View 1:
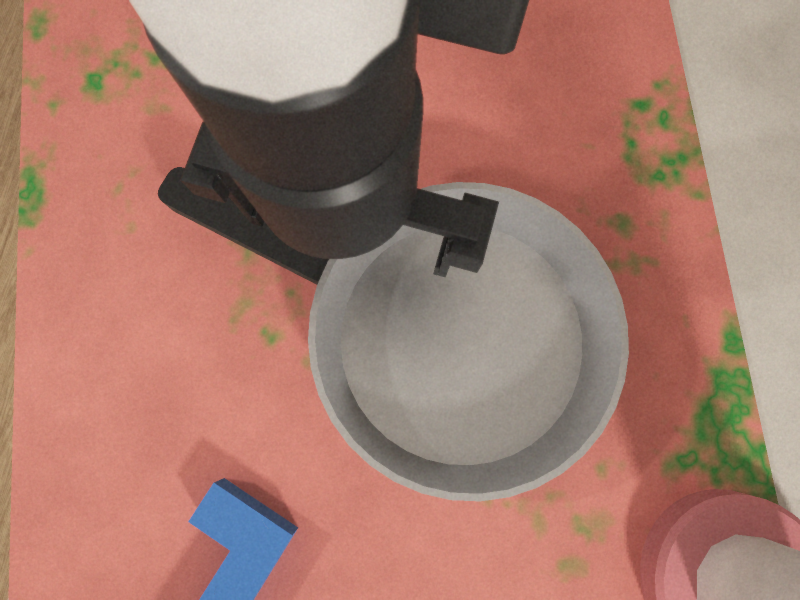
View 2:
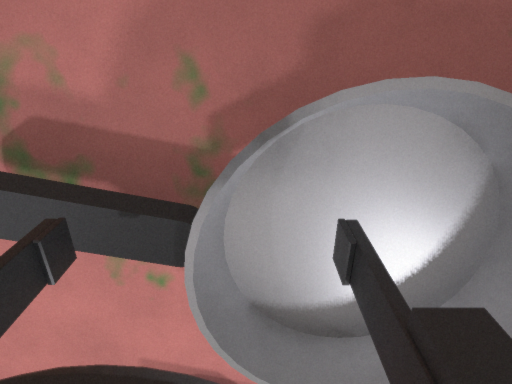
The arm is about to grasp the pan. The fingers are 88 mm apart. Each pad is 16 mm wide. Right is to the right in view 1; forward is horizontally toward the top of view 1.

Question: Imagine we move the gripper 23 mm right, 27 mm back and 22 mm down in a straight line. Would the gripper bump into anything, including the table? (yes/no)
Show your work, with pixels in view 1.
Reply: Path of the gripper's tip: (351, 235) to (398, 296)
Height above the table: 46 mm to 23 mm
After 30 mm, a finger hits the pan at (308, 243).
Answer: yes
